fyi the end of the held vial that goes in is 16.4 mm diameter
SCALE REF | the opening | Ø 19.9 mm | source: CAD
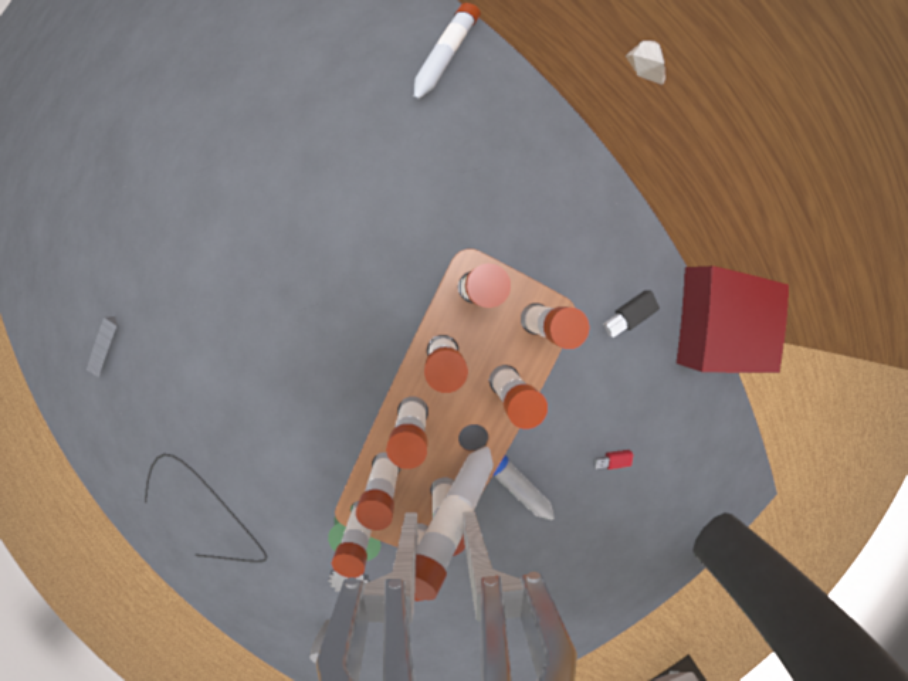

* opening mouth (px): (473, 438)
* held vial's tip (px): (486, 449)
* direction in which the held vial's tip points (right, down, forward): [0.35, -0.33, 0.88]
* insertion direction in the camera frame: [-0.06, -0.13, 0.99]
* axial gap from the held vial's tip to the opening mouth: 9.1 mm
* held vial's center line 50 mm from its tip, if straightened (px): (500, 489)
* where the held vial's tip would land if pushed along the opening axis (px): (484, 443)

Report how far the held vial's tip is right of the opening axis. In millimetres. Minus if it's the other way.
5.8

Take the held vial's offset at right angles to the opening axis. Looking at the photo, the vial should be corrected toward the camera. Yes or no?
Yes

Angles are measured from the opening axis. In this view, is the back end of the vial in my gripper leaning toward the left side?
Yes

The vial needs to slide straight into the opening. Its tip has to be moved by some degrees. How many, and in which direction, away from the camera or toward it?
6 degrees, away from the camera.

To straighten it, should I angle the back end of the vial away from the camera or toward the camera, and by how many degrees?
Toward the camera, 6 degrees
